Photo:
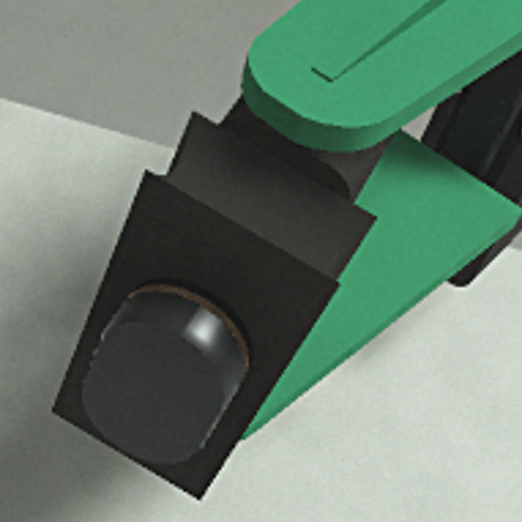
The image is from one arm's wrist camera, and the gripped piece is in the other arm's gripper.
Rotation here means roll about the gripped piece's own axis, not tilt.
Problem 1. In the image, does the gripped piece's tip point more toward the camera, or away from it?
toward
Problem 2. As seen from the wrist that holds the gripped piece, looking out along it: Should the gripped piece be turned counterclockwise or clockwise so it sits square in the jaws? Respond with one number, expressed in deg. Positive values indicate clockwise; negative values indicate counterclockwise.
6
